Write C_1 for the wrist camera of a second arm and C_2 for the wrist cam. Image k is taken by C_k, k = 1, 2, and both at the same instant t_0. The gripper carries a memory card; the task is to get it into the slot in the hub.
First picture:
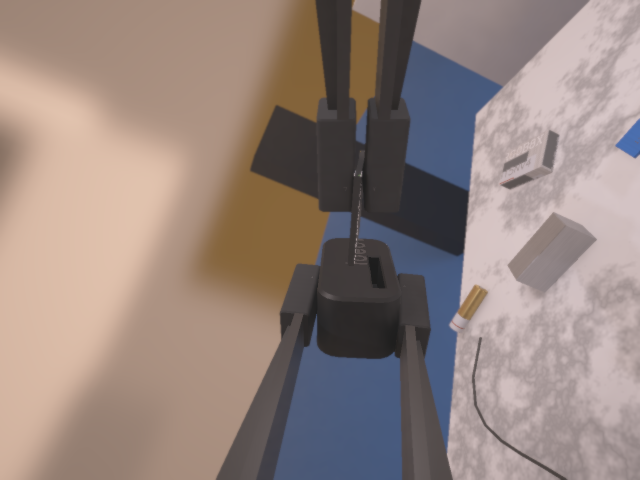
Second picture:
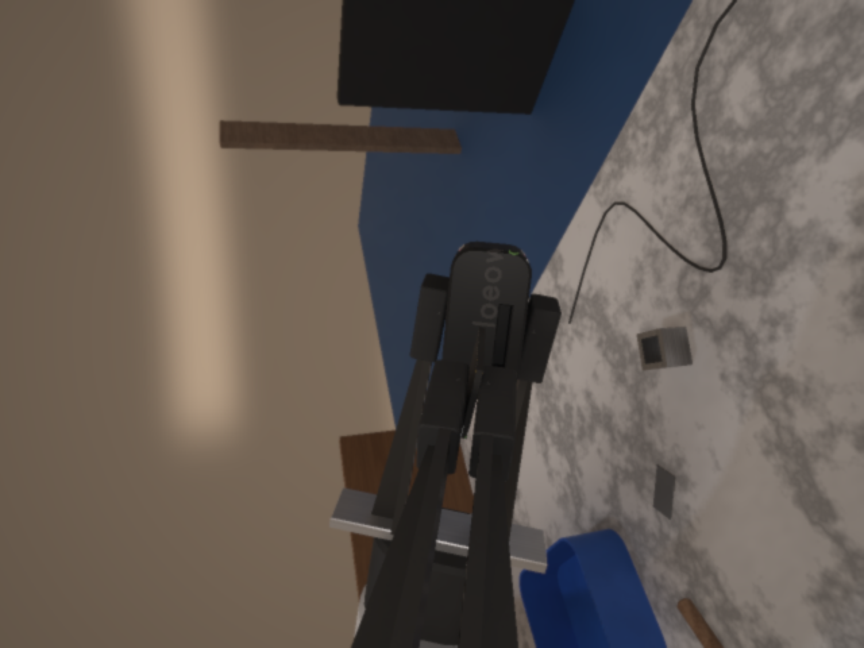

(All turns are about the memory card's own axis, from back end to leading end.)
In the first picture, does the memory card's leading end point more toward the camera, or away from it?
Away
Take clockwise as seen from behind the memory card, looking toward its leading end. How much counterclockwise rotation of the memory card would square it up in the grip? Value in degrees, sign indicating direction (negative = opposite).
6.3
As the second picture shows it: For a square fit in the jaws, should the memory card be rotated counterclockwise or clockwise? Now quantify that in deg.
Counterclockwise, 6.3 degrees
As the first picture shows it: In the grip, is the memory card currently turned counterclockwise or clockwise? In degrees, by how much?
Clockwise, 6.3 degrees
